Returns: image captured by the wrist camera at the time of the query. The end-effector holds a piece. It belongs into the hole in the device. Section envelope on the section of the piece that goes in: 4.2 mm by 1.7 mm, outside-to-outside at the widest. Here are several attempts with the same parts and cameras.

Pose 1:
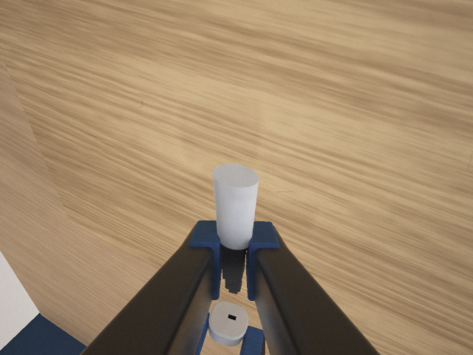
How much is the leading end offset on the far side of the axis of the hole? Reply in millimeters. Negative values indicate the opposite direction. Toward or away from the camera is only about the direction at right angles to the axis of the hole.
3.9

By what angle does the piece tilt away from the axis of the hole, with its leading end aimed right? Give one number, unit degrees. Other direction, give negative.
4
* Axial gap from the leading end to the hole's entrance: 24.7 mm

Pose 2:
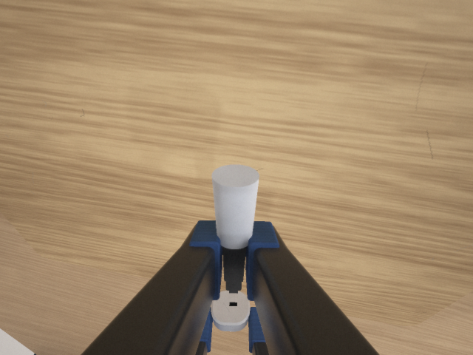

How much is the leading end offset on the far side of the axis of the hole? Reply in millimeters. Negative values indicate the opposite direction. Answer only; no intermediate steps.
0.0

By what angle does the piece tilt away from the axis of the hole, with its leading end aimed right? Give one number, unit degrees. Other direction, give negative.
0
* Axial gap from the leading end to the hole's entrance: 20.8 mm

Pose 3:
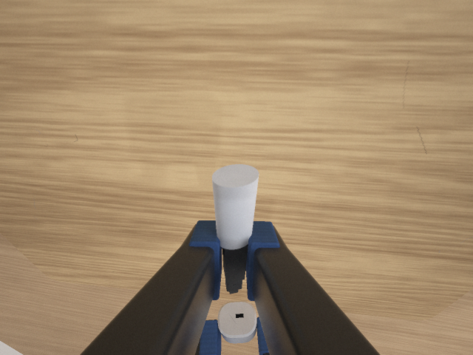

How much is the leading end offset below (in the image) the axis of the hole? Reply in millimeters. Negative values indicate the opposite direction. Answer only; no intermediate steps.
-4.6

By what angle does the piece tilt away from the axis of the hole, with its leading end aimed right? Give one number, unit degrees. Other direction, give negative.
-4

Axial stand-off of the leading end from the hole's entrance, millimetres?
Hard to tell when looking along the axis: probably 16 to 32 mm. A look from the side would settle it.

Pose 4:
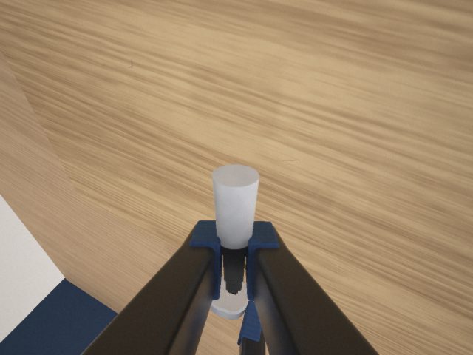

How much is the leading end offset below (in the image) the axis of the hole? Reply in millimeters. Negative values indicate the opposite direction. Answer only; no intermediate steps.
2.2

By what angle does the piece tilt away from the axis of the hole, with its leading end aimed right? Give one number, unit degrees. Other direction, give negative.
2

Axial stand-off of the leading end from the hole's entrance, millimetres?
Hard to tell when looking along the axis: probably 0 to 15 mm. A look from the side would settle it.

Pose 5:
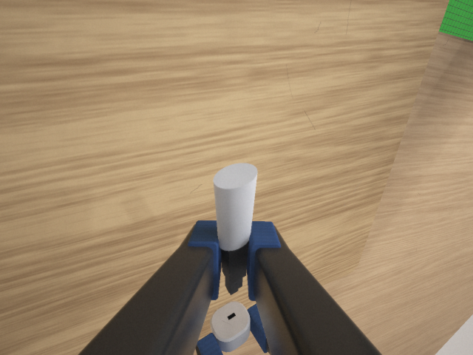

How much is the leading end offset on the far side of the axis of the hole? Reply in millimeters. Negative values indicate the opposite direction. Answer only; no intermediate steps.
1.0

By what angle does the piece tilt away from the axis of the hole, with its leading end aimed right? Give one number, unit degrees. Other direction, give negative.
-1
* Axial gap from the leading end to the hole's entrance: 24.6 mm
